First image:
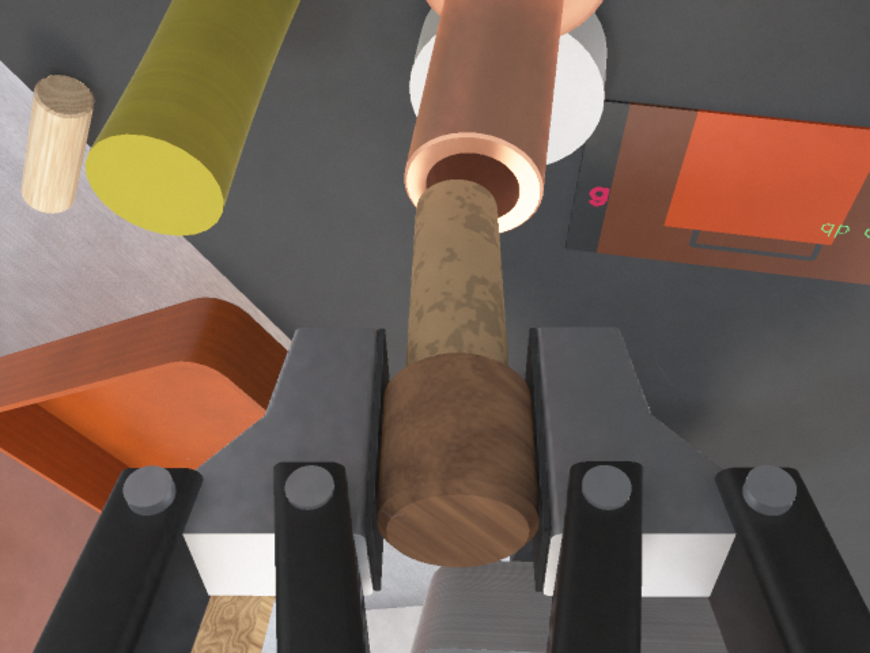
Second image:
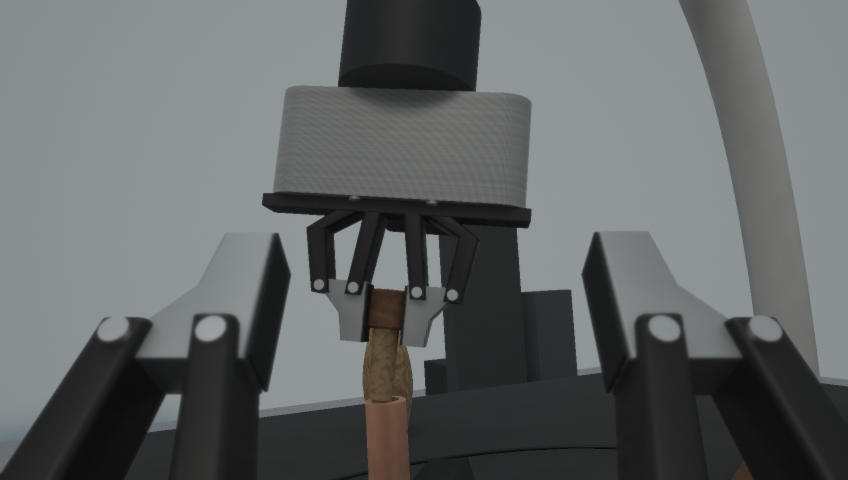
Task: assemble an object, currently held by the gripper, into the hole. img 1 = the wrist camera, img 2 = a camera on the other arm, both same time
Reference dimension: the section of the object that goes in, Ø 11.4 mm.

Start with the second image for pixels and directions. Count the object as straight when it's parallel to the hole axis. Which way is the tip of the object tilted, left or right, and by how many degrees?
Left, 8 degrees

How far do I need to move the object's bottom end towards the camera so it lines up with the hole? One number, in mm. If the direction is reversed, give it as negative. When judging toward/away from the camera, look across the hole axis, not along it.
-2.9

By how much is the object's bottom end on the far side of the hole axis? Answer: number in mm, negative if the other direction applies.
-2.9

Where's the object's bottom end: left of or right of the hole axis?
Left

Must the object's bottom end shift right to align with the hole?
Yes

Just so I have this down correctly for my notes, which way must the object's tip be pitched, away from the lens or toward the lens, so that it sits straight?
Away
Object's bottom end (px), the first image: (456, 211)
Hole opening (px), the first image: (472, 188)
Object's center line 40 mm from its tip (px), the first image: (457, 472)
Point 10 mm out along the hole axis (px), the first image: (462, 247)
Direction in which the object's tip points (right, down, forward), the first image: [0.01, -0.75, 0.66]
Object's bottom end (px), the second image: (379, 399)
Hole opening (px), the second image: (385, 399)
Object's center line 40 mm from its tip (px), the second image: (388, 306)
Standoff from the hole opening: 1.0 mm
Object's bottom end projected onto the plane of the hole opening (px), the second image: (379, 401)
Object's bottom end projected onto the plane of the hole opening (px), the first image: (457, 206)
